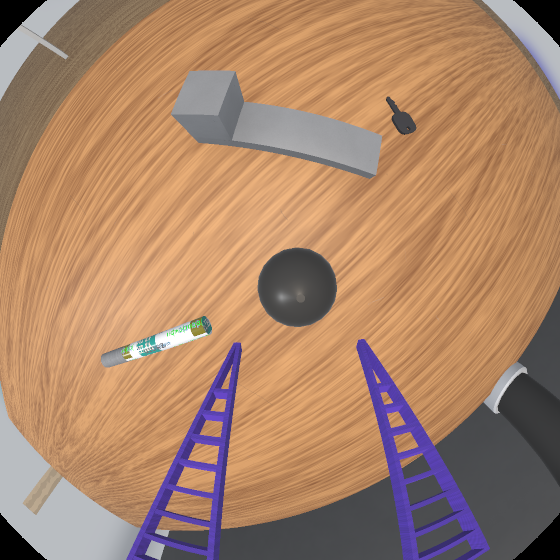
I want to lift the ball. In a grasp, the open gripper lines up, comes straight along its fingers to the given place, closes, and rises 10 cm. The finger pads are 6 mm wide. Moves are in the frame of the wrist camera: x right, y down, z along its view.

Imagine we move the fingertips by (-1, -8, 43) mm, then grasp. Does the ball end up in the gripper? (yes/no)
no

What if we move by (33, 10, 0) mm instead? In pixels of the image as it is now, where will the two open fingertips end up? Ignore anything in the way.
(303, 363) and (406, 353)

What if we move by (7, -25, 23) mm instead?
(258, 296) and (357, 294)

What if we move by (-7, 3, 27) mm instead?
(237, 338) and (334, 337)

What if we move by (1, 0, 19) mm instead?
(247, 337) and (348, 335)
